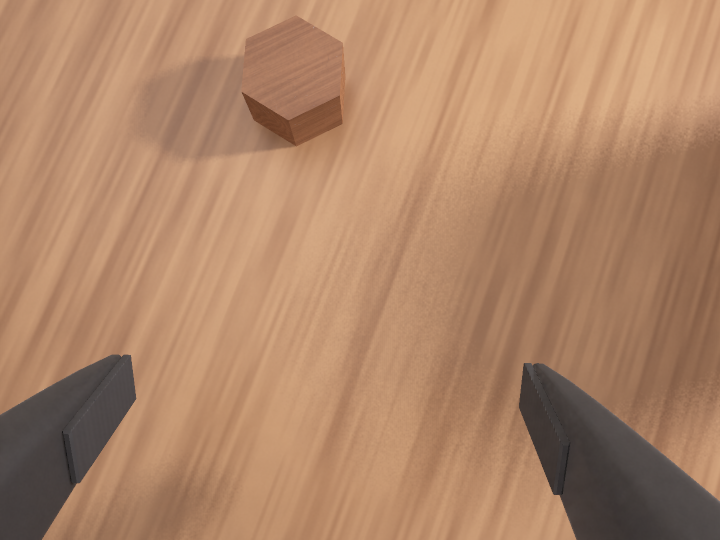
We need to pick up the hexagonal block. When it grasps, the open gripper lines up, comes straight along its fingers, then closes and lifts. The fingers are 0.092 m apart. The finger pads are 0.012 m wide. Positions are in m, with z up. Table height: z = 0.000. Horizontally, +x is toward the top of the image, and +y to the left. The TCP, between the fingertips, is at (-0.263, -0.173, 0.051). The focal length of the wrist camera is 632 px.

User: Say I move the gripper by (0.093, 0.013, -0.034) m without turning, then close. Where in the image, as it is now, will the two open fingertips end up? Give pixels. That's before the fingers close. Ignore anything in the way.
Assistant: (151, 80) and (441, 84)

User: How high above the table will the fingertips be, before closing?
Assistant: 0.018 m

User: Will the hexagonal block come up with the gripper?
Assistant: Yes

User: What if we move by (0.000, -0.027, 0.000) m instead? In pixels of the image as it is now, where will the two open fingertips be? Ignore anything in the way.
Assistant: (245, 376) and (633, 384)

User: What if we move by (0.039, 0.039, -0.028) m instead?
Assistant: (43, 243) and (357, 248)

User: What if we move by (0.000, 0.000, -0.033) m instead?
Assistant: (175, 377) and (493, 384)

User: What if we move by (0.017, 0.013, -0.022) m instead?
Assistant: (119, 316) and (450, 323)
